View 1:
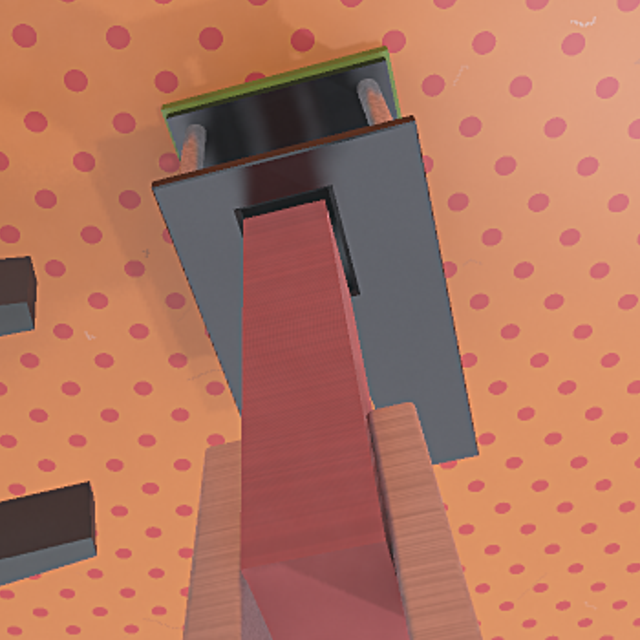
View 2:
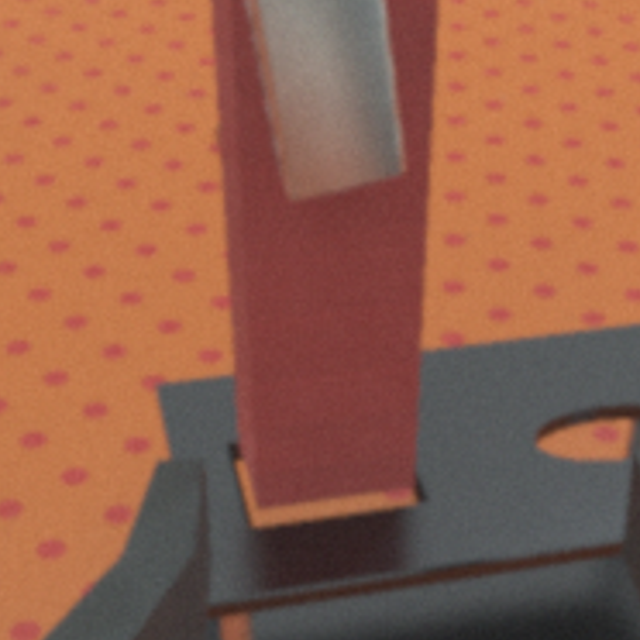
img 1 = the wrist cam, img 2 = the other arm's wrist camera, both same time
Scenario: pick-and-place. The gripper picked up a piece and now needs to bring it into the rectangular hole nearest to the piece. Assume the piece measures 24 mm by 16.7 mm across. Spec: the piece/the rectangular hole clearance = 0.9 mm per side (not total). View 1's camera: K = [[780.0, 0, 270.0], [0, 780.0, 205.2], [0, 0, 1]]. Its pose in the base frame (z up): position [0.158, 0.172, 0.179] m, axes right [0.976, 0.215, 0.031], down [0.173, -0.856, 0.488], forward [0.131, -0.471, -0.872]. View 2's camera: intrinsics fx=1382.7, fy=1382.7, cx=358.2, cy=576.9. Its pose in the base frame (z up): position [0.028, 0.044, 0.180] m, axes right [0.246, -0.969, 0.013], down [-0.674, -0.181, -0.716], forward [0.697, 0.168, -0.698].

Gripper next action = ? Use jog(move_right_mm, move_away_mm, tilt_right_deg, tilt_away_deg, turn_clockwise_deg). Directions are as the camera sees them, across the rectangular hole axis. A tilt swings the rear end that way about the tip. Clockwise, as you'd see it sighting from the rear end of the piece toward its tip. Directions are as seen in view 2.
jog(0.0, 0.3, 0, 0, 0)
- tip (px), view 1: [298, 258]
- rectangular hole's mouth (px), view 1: [299, 253]
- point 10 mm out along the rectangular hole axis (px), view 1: [302, 281]
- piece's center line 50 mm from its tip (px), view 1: [317, 439]
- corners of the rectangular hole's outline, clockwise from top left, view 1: [239, 212], [328, 190], [355, 292], [272, 311]
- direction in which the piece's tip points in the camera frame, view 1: [-0.03, -0.49, 0.87]
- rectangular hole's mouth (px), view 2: [325, 472]
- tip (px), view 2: [325, 463]
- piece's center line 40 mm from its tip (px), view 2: [323, 233]
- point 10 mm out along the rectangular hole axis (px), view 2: [325, 420]
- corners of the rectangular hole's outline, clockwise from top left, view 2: [232, 446], [391, 424], [421, 498], [253, 523]
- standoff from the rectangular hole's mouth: 1.8 mm
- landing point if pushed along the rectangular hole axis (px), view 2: [325, 473]
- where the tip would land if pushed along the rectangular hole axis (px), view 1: [297, 253]
